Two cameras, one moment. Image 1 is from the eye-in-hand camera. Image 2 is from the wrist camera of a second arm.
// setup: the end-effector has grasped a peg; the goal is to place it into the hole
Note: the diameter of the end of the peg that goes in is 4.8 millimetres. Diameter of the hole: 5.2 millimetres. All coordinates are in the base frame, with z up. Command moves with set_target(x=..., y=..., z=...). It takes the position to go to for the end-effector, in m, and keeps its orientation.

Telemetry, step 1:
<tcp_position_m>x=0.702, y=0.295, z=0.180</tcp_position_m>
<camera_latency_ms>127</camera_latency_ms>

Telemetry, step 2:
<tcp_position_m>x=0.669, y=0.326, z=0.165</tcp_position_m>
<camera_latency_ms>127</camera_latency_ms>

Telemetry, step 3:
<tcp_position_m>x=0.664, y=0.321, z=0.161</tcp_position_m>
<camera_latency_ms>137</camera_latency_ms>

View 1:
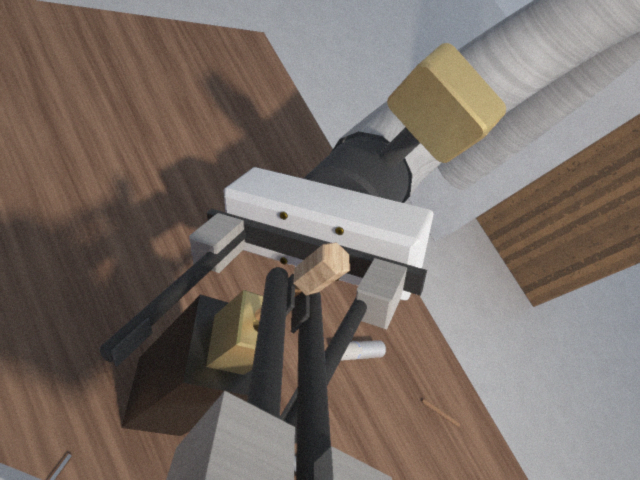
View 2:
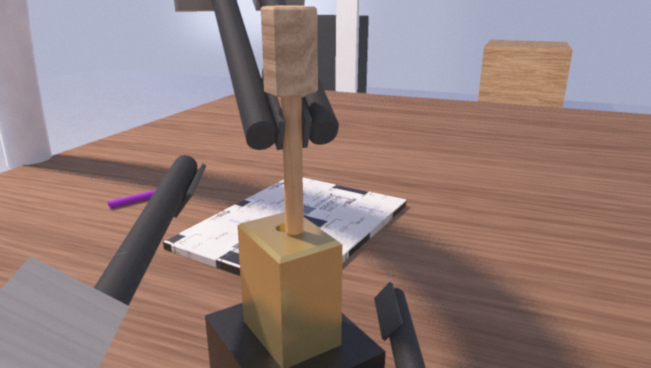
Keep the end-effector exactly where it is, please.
set_target(x=0.664, y=0.321, z=0.161)

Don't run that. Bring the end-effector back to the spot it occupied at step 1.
set_target(x=0.702, y=0.295, z=0.180)

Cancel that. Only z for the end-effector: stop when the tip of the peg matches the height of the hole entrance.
set_target(x=0.664, y=0.321, z=0.161)
